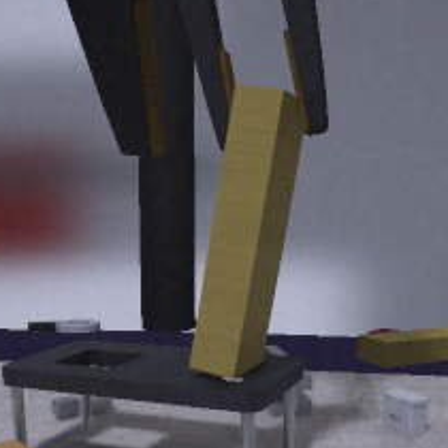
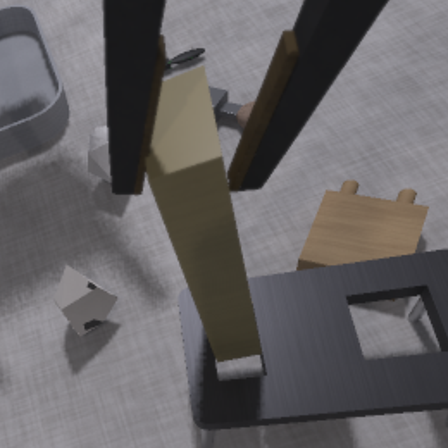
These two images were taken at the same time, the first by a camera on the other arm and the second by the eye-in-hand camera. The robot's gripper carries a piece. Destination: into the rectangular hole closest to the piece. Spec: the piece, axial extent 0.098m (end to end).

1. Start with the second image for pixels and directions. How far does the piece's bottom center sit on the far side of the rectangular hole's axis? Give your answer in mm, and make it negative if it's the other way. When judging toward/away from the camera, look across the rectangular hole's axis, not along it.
6
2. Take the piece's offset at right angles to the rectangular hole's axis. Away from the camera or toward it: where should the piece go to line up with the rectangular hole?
Toward it
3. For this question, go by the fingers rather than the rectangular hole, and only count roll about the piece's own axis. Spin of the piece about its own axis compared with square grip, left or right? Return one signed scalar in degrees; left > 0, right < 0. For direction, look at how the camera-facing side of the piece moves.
1
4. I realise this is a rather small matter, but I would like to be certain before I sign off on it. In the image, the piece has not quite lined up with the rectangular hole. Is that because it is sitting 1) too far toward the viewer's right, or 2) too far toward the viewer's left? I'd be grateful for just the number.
2
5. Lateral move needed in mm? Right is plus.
2 mm
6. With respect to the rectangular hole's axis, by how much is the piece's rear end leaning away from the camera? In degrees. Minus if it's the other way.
-3
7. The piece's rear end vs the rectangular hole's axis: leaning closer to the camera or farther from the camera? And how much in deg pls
3° closer
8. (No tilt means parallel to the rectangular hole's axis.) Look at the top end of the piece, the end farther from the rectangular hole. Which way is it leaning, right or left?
Left
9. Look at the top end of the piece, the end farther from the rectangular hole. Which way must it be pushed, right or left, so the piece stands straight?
Right
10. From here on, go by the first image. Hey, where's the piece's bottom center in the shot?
[227, 364]
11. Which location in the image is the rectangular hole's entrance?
[232, 369]
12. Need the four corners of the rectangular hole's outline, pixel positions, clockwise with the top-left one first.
[193, 377], [226, 359], [268, 363], [240, 381]
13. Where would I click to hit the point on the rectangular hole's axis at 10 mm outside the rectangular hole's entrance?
[232, 343]
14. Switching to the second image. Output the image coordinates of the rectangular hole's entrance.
[236, 341]
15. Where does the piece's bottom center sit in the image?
[233, 323]
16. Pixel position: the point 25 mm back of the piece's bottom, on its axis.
[223, 289]
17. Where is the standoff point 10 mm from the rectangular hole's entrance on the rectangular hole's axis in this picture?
[237, 328]
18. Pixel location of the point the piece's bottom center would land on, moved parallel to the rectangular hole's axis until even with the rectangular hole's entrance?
[233, 327]
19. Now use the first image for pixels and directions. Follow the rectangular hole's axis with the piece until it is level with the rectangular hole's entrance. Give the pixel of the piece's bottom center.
[227, 373]
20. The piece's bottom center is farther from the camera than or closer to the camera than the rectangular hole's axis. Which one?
closer
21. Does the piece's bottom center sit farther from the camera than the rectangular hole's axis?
no
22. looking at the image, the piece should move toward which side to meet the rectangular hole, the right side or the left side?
the right side
